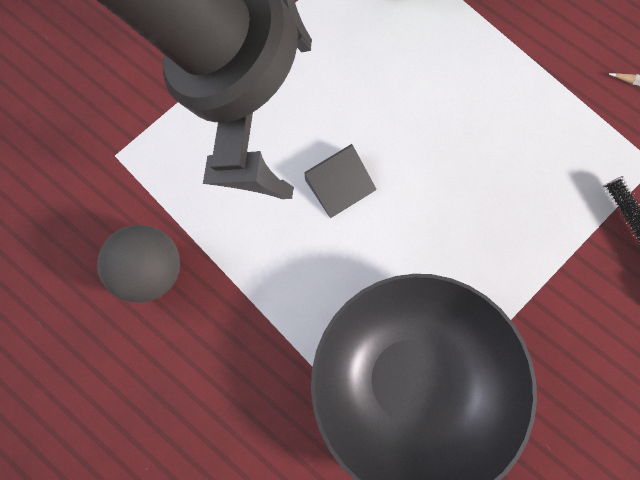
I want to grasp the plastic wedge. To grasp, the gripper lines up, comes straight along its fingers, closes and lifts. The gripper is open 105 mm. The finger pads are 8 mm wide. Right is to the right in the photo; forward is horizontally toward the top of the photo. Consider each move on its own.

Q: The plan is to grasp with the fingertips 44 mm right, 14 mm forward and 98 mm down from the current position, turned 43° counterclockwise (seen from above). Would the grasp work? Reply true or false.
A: false

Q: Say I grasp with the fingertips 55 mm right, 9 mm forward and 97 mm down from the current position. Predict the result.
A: The fingers miss it, and close on air.
